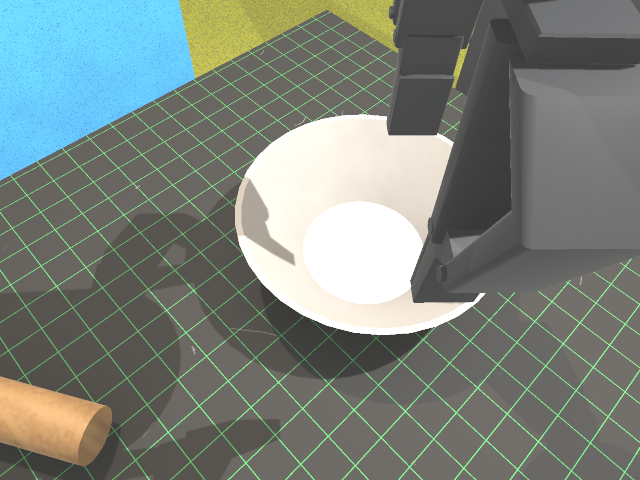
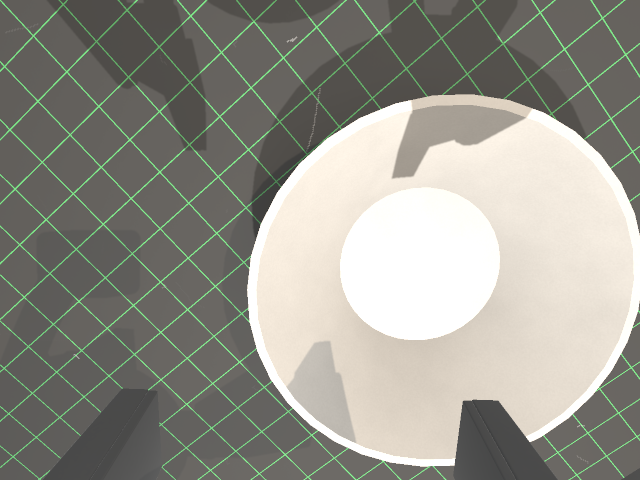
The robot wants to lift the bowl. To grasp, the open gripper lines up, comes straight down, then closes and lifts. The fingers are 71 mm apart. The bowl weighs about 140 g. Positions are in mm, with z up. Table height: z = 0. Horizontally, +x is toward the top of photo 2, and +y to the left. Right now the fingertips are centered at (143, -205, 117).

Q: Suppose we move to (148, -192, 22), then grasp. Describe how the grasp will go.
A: It swings in the fingers, since they grip too far from its center of mass.
